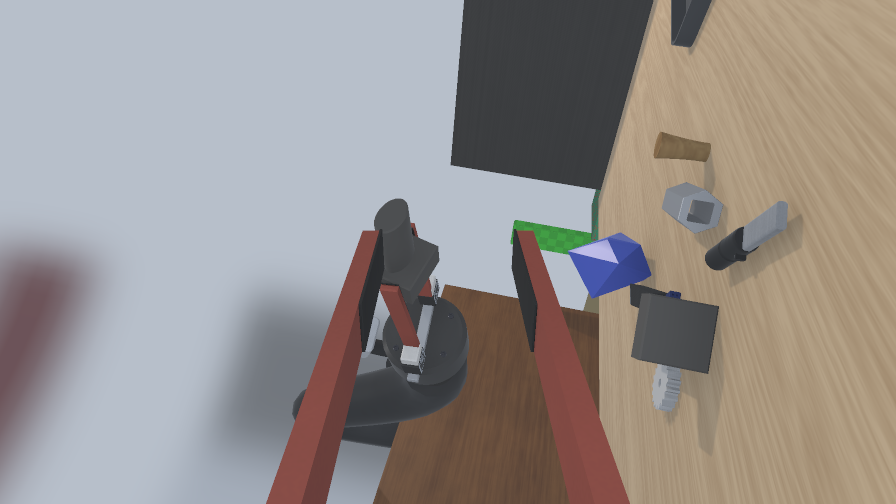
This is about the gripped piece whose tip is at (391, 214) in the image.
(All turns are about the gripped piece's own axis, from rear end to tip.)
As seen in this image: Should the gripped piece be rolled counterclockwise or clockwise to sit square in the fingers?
Counterclockwise
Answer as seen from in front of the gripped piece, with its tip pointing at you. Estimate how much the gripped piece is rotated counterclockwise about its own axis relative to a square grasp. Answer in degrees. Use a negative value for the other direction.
-18
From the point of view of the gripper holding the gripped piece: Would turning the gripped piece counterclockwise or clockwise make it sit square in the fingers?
Clockwise
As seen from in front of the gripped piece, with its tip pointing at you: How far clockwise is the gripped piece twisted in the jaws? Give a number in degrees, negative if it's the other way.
18
